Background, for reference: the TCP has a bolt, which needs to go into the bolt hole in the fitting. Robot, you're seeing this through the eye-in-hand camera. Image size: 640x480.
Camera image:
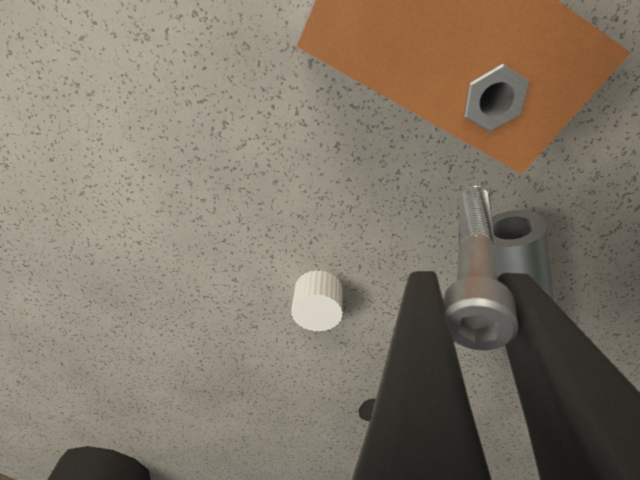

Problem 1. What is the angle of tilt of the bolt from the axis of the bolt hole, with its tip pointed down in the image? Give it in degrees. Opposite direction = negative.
0.1
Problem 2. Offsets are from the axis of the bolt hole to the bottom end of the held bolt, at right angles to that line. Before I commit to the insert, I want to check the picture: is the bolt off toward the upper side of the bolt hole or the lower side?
It's off toward the lower side in the picture.
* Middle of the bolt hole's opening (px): x=496, y=99
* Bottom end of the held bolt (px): x=474, y=197
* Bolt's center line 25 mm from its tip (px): x=476, y=244
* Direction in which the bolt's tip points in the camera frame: [0.32, -0.53, 0.79]
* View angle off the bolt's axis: 25.9°
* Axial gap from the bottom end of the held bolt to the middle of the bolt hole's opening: 3.1 mm
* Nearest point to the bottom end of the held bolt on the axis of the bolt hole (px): x=501, y=102
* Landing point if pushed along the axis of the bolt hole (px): x=471, y=193
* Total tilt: 15.5°
